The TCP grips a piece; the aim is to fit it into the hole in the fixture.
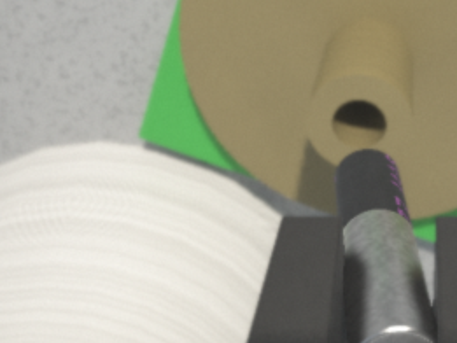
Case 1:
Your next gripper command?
Tilt the piece's rear end 7° to the left and 4° further from the camera, pivoting on its tip. Move the piece 3 mm to the left and 6 mm further from the camera. Then push it straight in.
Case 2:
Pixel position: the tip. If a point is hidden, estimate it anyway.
(366, 176)
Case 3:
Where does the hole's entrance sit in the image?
(359, 124)
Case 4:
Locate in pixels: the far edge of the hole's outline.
(356, 148)
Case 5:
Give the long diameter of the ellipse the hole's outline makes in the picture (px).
55
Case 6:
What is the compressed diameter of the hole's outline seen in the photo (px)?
48
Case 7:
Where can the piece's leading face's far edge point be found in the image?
(363, 203)
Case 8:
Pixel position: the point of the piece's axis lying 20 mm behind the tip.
(377, 244)
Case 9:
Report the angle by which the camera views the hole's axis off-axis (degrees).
27
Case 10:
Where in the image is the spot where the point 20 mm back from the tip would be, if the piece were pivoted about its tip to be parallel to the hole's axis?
(358, 251)
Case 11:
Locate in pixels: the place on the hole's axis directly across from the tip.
(347, 205)
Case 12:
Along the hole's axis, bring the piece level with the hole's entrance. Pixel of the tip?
(375, 98)
